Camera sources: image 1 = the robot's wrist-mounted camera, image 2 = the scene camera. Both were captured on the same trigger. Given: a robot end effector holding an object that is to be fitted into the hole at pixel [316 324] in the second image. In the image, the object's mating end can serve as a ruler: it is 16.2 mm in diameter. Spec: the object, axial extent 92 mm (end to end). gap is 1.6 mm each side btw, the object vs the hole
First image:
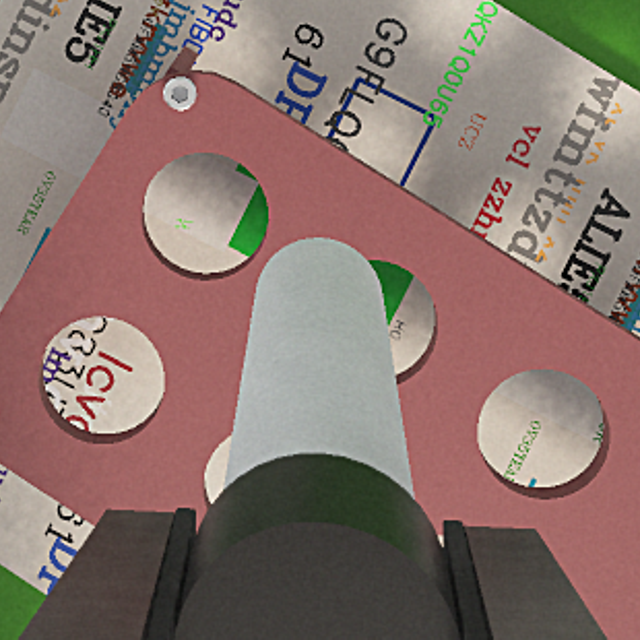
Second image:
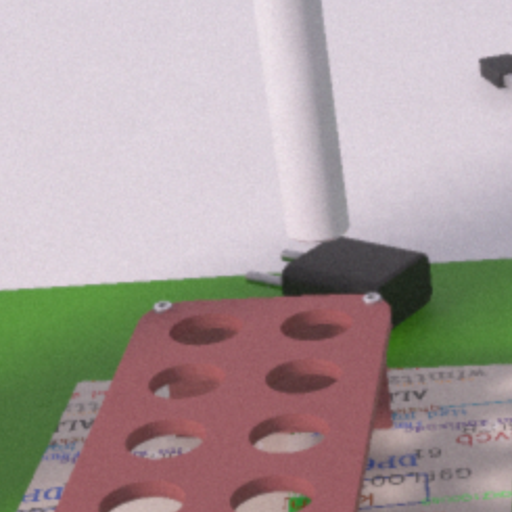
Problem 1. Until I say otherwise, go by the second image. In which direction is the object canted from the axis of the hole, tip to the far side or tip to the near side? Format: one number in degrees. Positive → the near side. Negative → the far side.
1

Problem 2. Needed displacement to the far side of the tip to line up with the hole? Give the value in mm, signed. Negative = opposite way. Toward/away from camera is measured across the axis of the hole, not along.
16

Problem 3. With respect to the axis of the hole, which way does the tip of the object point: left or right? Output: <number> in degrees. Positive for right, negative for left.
1

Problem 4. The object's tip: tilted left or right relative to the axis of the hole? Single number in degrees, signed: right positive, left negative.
1
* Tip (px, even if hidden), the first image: [319, 299]
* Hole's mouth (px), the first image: [204, 216]
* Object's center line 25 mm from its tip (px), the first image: [318, 358]
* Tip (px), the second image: [318, 232]
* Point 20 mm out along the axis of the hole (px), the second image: [308, 257]
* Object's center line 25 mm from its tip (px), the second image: [306, 140]
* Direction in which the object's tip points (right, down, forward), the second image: [0.03, 0.90, 0.43]
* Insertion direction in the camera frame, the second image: [0.01, 0.89, 0.45]
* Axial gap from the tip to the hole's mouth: 34 mm
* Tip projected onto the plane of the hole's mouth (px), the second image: [331, 350]
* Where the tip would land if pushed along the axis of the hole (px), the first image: [313, 241]

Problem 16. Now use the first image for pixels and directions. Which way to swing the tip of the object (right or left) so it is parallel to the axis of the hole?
Left

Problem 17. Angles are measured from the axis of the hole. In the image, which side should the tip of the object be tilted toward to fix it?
Left

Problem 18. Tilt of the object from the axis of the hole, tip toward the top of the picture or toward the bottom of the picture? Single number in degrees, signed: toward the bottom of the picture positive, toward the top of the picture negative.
-1
